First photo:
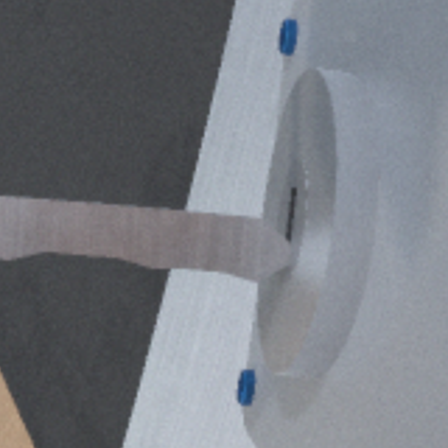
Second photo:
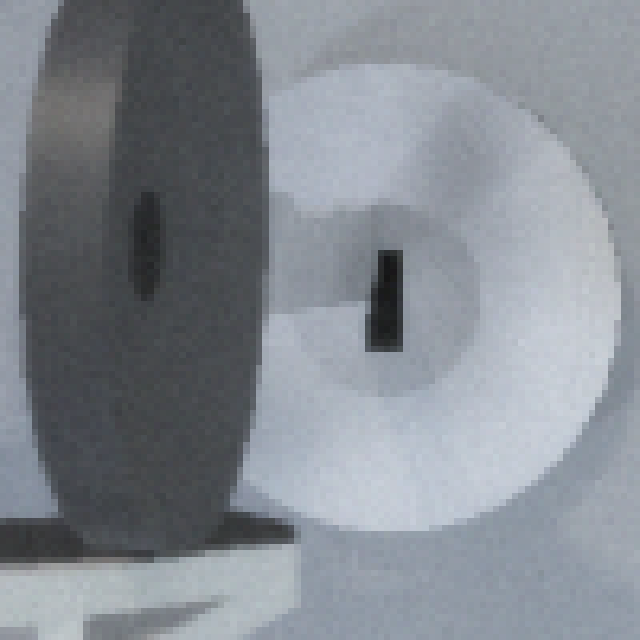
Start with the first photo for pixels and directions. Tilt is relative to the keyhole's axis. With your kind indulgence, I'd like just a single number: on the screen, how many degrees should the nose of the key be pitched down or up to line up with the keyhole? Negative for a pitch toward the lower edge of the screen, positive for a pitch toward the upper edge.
-2°

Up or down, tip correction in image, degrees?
Down 2°

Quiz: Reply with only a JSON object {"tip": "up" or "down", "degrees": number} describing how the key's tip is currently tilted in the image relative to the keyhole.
{"tip": "up", "degrees": 2}

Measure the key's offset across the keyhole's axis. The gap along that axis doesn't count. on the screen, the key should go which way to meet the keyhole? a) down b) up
b

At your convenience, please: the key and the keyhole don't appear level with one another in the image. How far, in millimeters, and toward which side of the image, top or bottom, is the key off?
Toward the bottom, 3.1 mm

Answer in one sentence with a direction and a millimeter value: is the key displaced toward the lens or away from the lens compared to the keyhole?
It is displaced 1.3 mm toward the lens.

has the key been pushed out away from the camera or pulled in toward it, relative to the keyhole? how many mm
pulled in toward the camera, 1.3 mm

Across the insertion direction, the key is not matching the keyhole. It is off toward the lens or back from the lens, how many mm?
Toward the lens, 1.3 mm.
